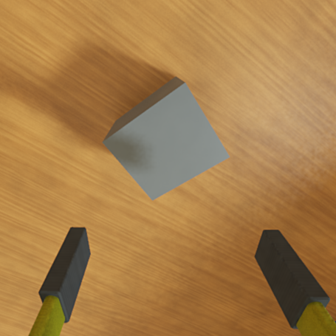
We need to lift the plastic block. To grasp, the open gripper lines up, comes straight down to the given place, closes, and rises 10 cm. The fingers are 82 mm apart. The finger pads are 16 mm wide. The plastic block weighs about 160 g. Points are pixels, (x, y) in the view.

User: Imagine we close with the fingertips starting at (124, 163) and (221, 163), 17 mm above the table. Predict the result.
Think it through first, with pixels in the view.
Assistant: Way in: clear.
The fingers overlap it by 34 mm from their tips.
They meet a corner or a slope.
That's too steep for friction to hold.
Answer: It slips out as the fingers close.
